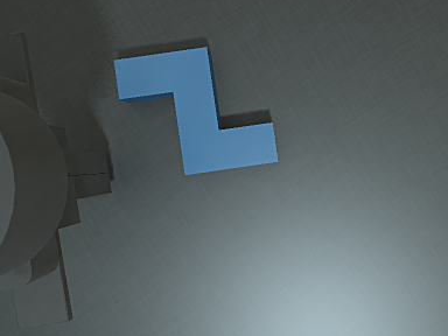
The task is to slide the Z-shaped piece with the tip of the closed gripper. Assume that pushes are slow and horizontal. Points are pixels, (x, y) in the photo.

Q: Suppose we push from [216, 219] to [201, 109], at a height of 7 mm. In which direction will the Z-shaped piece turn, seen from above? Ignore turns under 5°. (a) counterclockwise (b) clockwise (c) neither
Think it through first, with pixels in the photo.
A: In the photo, it goes mostly up.
The center of mass is at [198, 112].
The push's line passes through the center of mass.
Pushing up, through the center of mass, slides it with almost no turn.
Answer: c
